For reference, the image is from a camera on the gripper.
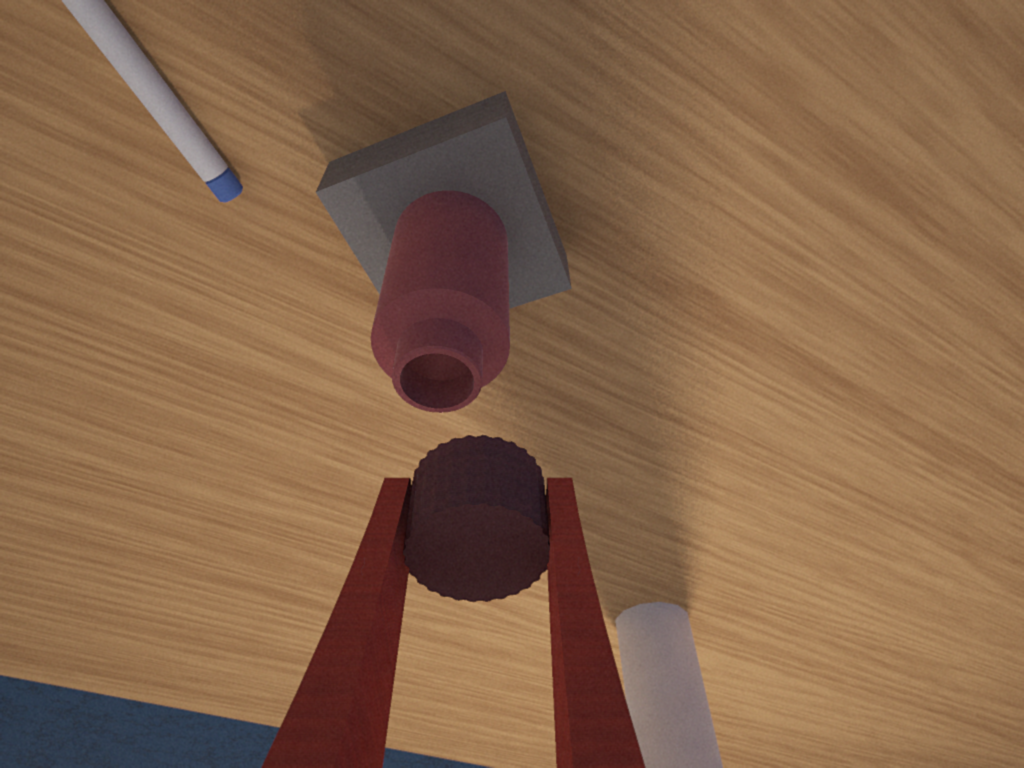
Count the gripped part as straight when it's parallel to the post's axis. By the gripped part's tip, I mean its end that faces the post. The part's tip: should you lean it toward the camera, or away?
toward
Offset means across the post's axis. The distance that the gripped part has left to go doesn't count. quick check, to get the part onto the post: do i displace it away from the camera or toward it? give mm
away from the camera, 5.4 mm
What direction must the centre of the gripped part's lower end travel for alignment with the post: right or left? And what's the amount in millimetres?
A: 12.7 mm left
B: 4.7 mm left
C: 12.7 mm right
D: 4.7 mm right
A
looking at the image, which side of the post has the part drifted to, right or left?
right
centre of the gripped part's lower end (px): (478, 485)
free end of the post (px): (437, 382)
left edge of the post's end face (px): (393, 379)
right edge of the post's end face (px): (480, 384)
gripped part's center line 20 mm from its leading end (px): (477, 550)
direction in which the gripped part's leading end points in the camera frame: [-0.03, -0.58, 0.82]
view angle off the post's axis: 43 deg
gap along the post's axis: 42.0 mm
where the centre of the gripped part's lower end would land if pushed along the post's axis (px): (481, 371)
